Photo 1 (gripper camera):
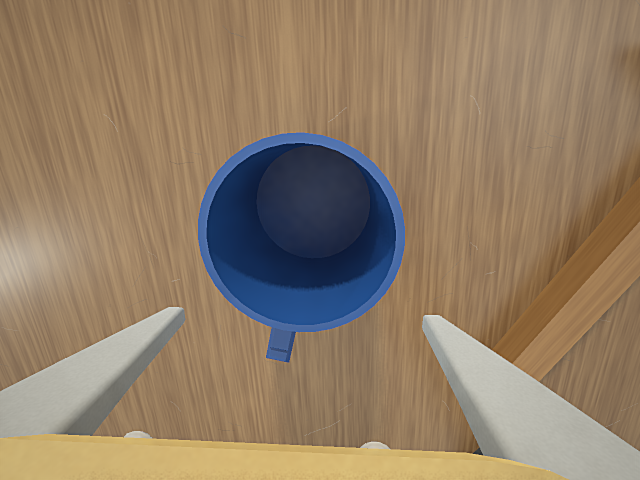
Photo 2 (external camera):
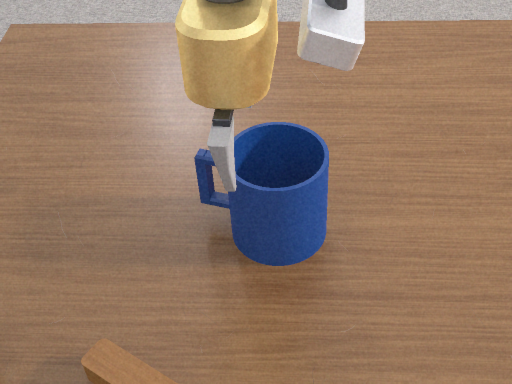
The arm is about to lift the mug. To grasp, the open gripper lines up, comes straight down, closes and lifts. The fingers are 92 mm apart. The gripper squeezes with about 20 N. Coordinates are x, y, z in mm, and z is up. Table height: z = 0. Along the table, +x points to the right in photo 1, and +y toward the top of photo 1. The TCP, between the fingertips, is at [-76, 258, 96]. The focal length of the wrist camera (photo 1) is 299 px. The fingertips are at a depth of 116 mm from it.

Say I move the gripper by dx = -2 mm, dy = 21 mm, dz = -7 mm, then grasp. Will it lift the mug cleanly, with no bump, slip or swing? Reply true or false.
false

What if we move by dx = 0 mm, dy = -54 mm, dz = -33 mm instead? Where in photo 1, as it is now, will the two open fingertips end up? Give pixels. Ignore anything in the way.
[225, 370] and [394, 376]

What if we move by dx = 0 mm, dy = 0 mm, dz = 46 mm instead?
[97, 412] and [478, 429]
